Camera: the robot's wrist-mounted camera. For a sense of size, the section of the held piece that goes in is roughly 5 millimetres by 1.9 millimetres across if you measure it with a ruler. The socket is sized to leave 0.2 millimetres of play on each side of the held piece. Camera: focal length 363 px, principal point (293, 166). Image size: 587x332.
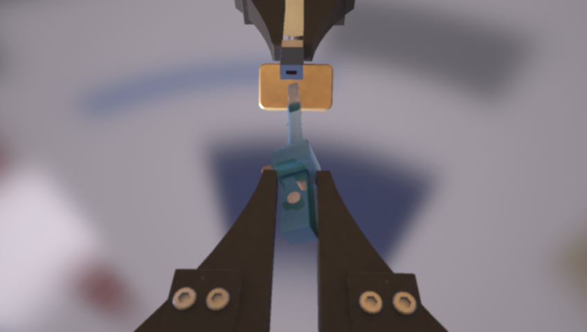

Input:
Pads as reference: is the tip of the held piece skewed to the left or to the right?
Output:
Left
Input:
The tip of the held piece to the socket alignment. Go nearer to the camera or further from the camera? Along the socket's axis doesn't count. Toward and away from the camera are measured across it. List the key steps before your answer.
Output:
Tip at (293, 84), socket at (291, 72)
Gap along the axis ≈ 8.0 mm
Pushed straight in, it lands at (293, 75)
Its miss has a component of 2.5 px further from the camera
Scale that way ≈ 1.82 px/mm
Offset = 2.5 / 1.82 = 1.4 mm
Final answer: Nearer
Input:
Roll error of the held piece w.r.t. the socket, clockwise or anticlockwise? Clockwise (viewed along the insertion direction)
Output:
Anticlockwise
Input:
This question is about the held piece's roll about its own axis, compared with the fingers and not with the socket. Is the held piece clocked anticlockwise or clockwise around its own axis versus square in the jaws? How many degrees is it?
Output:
21° anticlockwise
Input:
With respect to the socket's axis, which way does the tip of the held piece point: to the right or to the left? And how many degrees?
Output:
3° left
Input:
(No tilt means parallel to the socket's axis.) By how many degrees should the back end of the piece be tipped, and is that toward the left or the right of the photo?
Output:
3°, toward the left.
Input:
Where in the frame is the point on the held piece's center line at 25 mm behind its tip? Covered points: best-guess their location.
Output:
(294, 119)
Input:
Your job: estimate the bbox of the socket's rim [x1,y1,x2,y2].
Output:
[285, 70, 297, 74]
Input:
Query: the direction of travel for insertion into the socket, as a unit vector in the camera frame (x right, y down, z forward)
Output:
[0.02, -0.74, 0.67]
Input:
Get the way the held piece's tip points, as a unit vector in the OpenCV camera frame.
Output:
[-0.02, -0.73, 0.68]
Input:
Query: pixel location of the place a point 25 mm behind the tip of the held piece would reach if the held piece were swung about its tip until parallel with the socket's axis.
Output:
(291, 120)
